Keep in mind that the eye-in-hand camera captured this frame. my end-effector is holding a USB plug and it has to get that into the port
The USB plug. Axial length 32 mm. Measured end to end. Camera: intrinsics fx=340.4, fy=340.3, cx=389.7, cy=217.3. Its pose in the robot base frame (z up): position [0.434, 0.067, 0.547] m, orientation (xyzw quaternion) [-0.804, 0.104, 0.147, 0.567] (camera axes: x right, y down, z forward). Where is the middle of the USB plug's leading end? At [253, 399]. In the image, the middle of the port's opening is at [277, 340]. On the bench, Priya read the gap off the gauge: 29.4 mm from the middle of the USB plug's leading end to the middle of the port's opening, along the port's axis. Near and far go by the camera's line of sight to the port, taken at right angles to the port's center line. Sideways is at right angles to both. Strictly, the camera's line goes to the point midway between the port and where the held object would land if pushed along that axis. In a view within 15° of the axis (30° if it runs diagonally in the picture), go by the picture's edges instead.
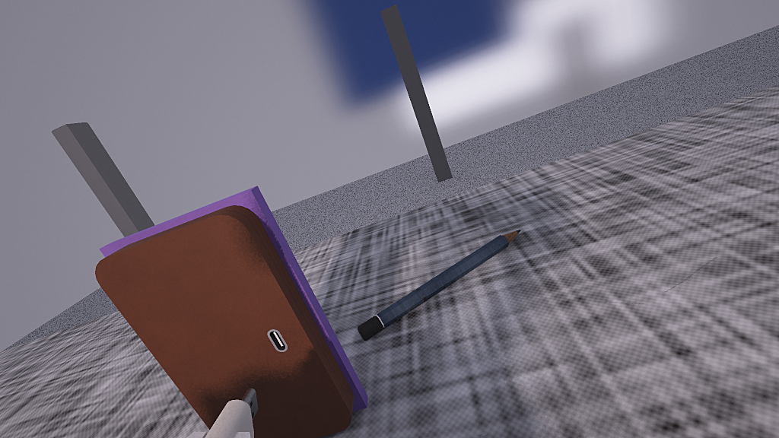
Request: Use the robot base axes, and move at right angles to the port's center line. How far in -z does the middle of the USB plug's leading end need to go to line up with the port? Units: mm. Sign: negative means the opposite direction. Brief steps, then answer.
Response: Move right ≈ -0.6 mm, along [0.69, 0.00, -0.73]
Move away from the camera ≈ 4.6 mm, along [-0.73, 0.00, -0.69]
z: -0.6 × -0.73 + 4.6 × -0.69 = -2.7 mm
Final answer: 2.7

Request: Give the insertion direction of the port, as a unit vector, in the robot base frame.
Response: [0.00, 1.00, 0.00]

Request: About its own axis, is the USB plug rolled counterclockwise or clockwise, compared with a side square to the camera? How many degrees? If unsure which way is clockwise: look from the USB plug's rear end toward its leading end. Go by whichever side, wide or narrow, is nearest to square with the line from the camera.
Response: 29° counterclockwise

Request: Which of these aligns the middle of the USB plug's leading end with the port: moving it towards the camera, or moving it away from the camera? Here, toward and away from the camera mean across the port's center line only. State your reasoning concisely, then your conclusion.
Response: Leading end at [253, 399], port at [277, 340]
Gap along the axis ≈ 29.4 mm
Pushed straight in, it lands at [283, 332]
Its miss has a component of 10.3 px towards the camera
Scale that way ≈ 2.21 px/mm
Offset = 10.3 / 2.21 = 4.7 mm
Final answer: away

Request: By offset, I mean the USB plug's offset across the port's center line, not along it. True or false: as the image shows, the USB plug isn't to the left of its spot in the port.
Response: True

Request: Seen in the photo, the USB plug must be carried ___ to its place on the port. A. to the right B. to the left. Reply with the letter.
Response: B

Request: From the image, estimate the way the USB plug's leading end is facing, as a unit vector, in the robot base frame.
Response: [0.04, 1.00, -0.06]

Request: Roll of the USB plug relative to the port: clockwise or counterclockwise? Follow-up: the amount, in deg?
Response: 21° clockwise

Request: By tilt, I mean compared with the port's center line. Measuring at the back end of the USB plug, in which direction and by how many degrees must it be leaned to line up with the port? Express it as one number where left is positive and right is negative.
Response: -4°

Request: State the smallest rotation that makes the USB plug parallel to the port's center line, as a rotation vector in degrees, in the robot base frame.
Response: [4, 0, 3]

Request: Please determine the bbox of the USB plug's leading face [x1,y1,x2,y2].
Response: [247, 387, 258, 410]

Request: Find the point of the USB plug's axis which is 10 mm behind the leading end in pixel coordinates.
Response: [235, 430]

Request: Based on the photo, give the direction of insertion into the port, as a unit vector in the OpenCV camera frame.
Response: [0.00, -0.34, 0.94]

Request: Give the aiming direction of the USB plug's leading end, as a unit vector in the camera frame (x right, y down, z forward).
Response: [0.06, -0.29, 0.95]

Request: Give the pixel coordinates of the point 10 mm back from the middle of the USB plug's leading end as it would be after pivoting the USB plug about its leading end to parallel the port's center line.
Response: [238, 431]
